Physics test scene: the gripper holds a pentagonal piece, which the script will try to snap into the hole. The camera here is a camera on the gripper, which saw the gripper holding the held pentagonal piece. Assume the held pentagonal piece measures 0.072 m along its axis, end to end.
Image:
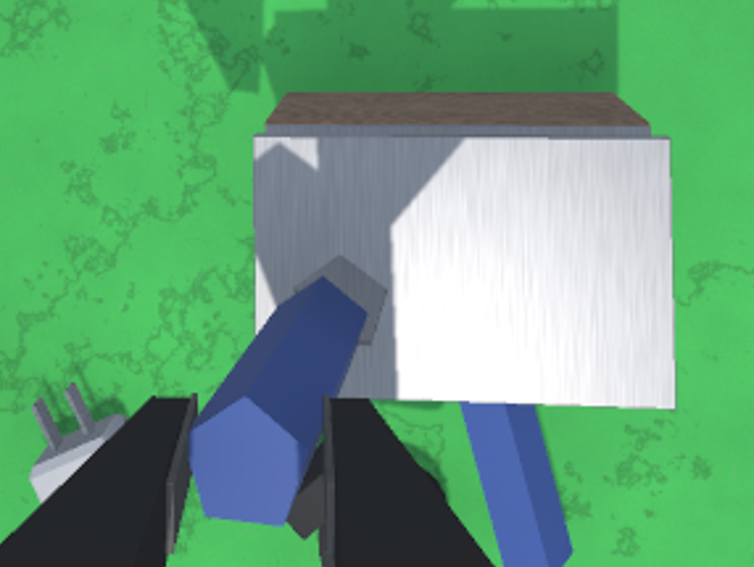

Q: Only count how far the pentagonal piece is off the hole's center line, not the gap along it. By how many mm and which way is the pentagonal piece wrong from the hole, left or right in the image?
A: 3.1 mm left
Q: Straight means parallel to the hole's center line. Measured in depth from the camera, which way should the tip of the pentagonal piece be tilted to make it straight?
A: Away from the camera
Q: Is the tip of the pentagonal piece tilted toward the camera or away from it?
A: toward
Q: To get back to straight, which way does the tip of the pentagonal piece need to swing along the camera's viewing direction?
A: Away from the camera
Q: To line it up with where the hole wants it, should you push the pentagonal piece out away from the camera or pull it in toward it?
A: Pull in
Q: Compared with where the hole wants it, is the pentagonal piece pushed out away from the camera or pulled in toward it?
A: Pushed out
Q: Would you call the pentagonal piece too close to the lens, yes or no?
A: No
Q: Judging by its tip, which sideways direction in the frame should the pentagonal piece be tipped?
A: Left
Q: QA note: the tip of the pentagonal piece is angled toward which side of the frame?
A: Right
